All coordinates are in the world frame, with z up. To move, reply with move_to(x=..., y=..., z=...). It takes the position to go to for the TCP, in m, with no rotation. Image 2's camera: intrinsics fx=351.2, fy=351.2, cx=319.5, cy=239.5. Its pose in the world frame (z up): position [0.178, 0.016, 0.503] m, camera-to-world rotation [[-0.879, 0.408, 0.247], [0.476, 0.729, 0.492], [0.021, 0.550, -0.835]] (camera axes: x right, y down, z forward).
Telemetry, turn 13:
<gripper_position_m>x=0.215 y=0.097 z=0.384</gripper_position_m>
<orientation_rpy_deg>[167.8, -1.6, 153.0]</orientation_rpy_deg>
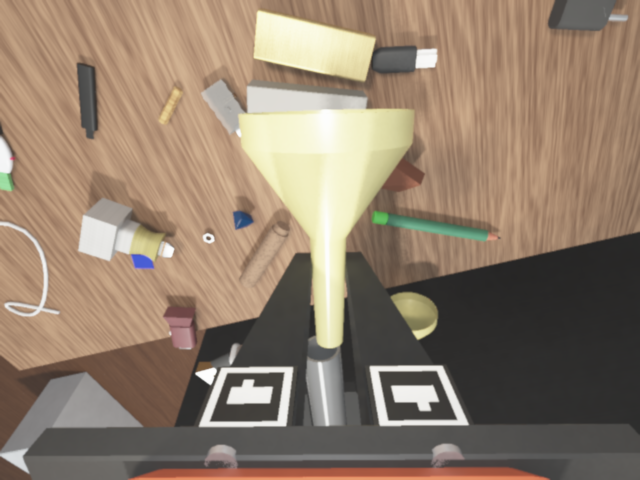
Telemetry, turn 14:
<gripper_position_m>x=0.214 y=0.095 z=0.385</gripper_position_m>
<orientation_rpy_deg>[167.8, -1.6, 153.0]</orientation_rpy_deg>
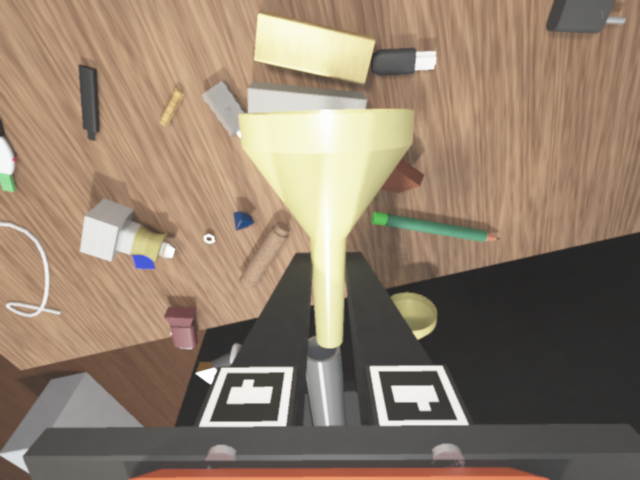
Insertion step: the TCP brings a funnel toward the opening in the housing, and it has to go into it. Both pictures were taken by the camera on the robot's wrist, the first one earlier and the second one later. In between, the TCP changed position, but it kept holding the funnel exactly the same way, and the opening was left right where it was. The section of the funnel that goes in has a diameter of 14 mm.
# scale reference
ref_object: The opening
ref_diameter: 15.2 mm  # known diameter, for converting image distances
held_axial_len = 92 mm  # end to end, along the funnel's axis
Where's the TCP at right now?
x=0.214 y=0.095 z=0.385

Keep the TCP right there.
move_to(x=0.214, y=0.095, z=0.385)

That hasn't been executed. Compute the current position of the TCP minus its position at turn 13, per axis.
x=-0.001 y=-0.002 z=0.001
